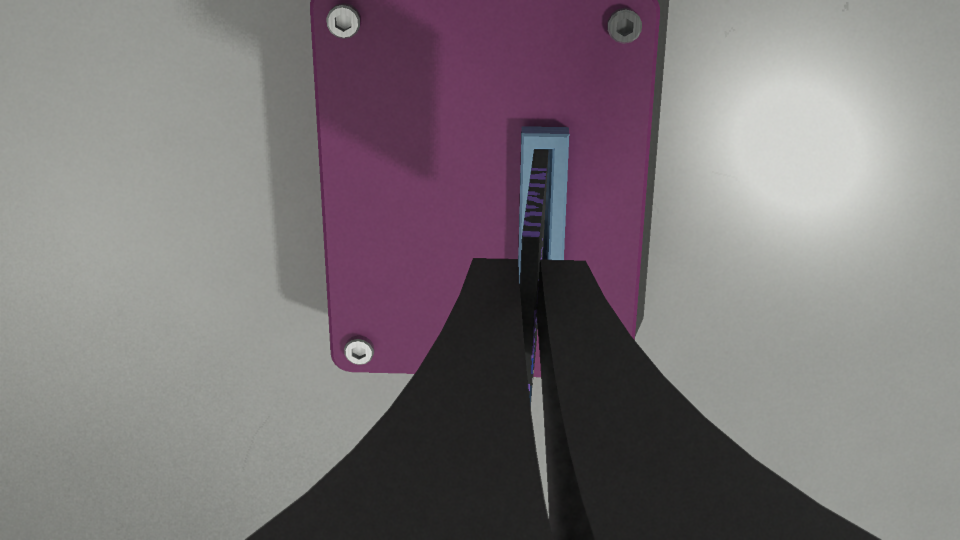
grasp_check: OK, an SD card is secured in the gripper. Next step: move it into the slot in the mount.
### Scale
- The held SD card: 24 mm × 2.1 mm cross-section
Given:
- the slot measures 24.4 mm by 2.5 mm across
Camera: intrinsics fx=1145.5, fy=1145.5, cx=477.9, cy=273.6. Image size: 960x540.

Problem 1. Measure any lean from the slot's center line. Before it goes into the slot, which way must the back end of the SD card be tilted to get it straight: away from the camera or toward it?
The back end must be tilted 2° away from the camera.
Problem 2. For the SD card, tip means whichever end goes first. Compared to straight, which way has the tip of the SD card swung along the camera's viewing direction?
Away from the camera
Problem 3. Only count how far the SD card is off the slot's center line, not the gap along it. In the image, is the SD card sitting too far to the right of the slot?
No
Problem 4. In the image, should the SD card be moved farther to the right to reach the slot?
Yes
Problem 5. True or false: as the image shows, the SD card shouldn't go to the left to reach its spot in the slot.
True
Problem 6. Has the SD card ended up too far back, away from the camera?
No
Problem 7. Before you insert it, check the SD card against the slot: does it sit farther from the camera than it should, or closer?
Closer
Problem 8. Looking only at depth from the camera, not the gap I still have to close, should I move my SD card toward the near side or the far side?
Toward the far side.
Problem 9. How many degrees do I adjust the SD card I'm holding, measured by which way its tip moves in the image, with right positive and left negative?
-3°
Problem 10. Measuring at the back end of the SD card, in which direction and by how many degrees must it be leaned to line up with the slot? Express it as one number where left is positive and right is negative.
-3°
